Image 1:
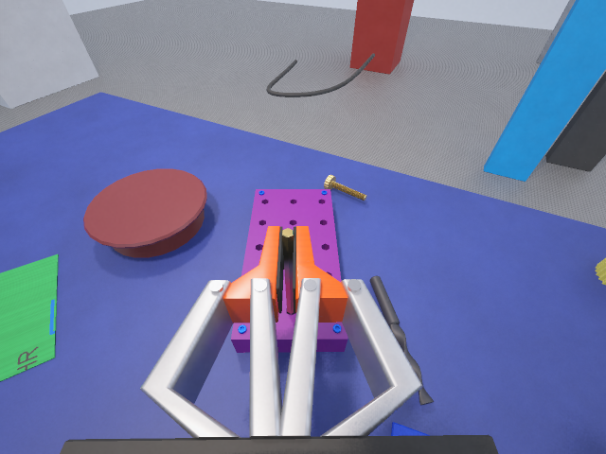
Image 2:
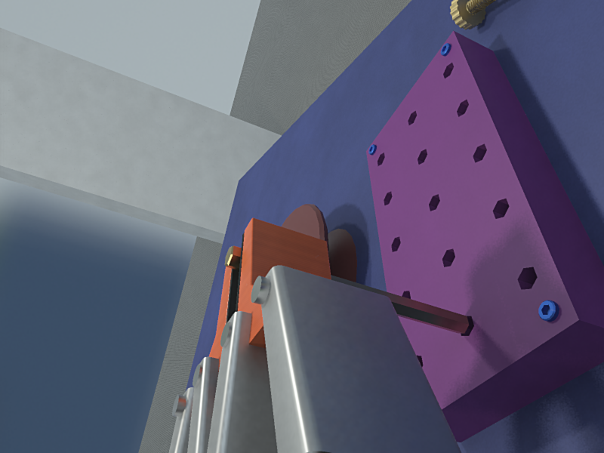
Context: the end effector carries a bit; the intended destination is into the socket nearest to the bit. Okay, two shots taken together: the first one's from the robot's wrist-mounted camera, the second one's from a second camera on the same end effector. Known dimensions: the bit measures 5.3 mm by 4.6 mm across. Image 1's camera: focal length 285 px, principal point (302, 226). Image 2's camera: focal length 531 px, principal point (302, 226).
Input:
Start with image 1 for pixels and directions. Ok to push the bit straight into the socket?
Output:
Yes. It's lined up and straight, so push it straight in.
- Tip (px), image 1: (291, 309)
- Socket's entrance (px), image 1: (291, 310)
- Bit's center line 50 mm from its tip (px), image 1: (288, 256)
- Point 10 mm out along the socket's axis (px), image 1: (290, 302)
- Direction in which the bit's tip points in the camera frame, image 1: [-0.01, 0.69, 0.73]
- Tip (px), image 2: (463, 324)
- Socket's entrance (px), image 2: (466, 325)
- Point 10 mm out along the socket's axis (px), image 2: (435, 317)
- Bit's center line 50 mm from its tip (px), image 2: (293, 275)
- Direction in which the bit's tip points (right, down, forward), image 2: [0.90, 0.30, 0.33]
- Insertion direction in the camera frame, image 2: [0.90, 0.29, 0.32]
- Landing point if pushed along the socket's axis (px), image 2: (466, 325)
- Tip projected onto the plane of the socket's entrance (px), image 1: (291, 310)
